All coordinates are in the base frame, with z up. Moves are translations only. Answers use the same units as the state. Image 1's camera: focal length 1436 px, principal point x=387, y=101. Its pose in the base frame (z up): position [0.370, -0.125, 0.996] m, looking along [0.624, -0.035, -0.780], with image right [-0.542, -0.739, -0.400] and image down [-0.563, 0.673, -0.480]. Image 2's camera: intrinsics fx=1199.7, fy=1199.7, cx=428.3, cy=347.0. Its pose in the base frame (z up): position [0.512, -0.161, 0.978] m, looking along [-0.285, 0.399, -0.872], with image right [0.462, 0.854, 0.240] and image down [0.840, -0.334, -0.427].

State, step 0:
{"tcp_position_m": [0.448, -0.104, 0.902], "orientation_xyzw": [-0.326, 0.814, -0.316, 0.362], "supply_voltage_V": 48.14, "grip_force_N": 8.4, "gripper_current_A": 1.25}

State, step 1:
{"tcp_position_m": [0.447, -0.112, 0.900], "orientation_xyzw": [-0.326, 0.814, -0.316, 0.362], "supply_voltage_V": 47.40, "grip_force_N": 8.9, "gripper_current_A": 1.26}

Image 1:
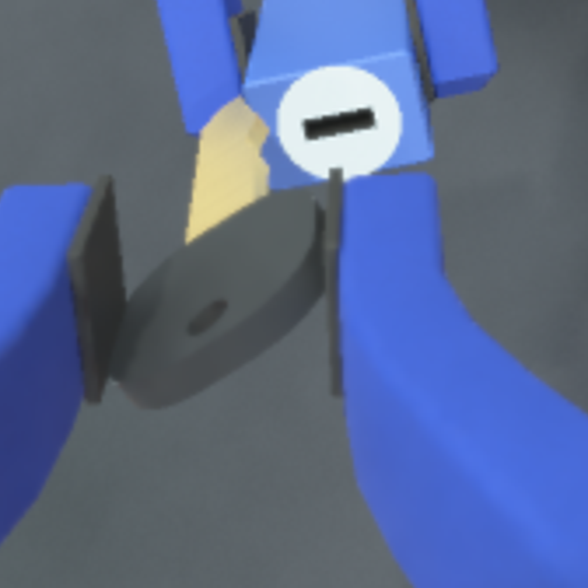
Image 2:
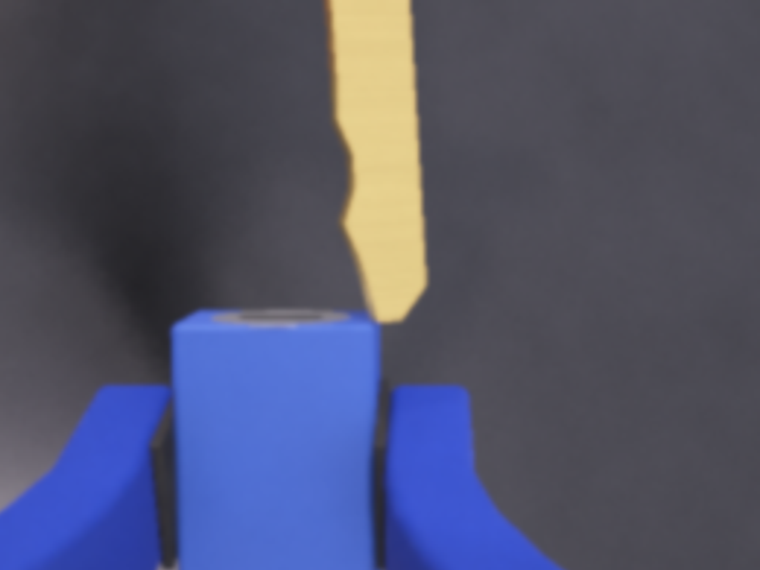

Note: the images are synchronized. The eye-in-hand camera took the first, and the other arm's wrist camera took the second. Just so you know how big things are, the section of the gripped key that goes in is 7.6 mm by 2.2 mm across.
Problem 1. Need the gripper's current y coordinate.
-0.112 m
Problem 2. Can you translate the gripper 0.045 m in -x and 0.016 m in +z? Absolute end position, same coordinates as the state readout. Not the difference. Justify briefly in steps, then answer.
Now at [0.447, -0.112, 0.900]
Move by [-0.045, 0.000, 0.016]
x: 0.447 - 0.045 = 0.402
y: -0.112 + 0.000 = -0.112
z: 0.900 + 0.016 = 0.916
Final answer: [0.402, -0.112, 0.916]
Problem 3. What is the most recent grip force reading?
8.9 N
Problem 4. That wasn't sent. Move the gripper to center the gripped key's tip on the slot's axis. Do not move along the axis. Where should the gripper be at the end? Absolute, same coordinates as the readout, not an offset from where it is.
[0.441, -0.119, 0.894]
